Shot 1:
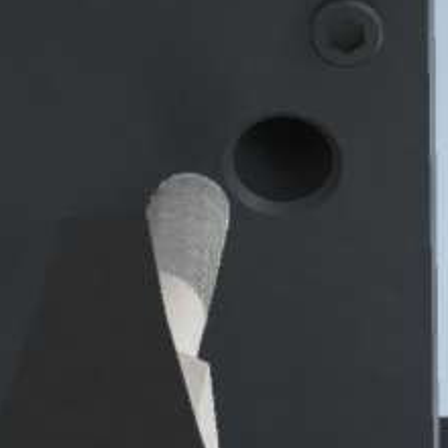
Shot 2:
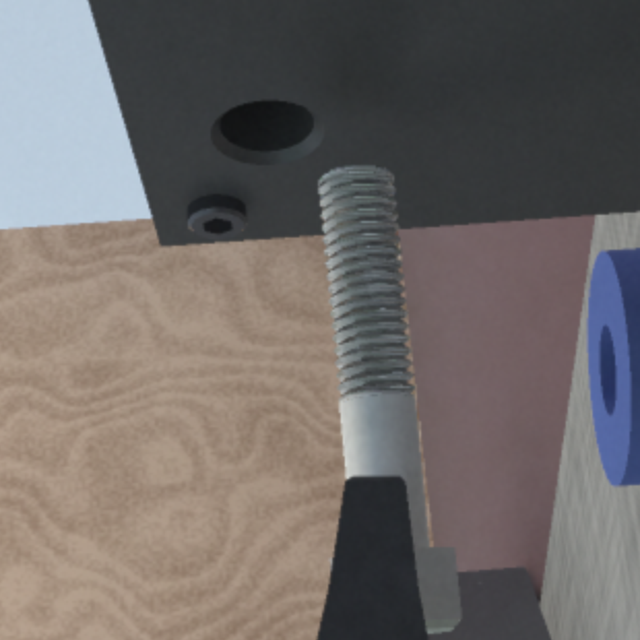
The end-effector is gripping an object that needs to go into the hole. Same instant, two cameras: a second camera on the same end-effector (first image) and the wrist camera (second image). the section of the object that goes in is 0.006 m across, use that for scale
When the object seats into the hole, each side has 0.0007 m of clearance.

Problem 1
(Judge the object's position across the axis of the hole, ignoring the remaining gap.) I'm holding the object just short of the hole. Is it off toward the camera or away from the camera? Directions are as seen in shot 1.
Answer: It's off away from the camera.
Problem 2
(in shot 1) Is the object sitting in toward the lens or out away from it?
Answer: out
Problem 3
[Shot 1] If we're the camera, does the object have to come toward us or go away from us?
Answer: toward us
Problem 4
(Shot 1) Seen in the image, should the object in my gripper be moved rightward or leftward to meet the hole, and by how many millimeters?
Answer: Rightward, 6.3 mm
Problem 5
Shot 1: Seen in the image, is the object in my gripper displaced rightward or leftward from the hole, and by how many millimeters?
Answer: Leftward, 6.3 mm
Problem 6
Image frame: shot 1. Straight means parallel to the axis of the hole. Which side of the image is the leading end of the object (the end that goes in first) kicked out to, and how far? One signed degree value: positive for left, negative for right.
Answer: -2°
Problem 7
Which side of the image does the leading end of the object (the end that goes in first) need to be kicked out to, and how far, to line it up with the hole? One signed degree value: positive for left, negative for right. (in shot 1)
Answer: 2°
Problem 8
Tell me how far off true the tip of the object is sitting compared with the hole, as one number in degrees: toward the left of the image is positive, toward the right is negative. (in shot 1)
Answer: -2°
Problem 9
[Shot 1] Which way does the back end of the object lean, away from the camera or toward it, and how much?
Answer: Toward the camera, 11 degrees.
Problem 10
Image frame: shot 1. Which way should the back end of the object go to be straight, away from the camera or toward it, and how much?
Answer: Away from the camera, 11 degrees.
